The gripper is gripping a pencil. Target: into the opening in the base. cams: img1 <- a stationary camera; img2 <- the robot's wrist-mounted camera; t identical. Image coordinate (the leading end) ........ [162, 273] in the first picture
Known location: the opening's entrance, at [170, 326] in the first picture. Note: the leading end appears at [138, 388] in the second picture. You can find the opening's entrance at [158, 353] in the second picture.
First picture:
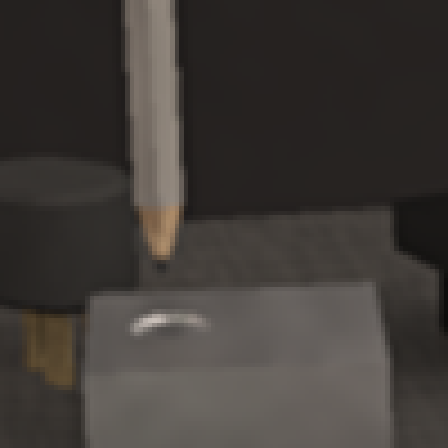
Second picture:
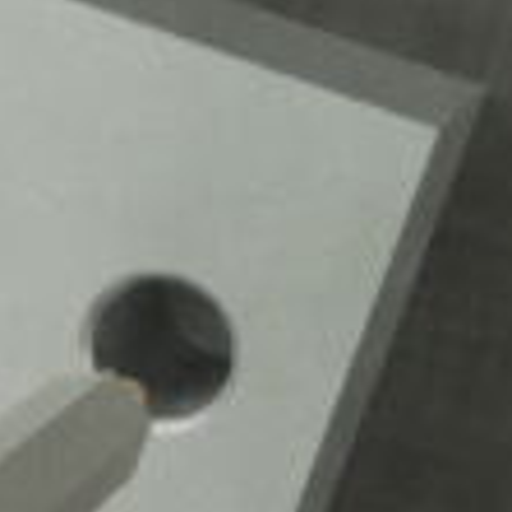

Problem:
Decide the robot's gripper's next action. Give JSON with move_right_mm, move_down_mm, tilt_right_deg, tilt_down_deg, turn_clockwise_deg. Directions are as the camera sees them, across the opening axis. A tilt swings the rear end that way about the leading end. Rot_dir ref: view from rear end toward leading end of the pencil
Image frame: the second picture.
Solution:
{"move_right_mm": -1.0, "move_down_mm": -0.7, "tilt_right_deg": 0, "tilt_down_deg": 0, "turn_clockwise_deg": 0}
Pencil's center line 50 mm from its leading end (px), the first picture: [149, 8]
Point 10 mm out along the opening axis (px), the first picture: [168, 274]
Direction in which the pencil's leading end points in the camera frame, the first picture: [0.04, 0.96, 0.28]
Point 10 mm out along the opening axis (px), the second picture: [127, 378]
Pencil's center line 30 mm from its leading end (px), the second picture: [32, 478]
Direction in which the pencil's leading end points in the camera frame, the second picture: [0.42, -0.18, 0.89]
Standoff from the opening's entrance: 10.1 mm
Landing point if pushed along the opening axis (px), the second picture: [168, 362]
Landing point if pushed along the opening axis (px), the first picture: [164, 325]
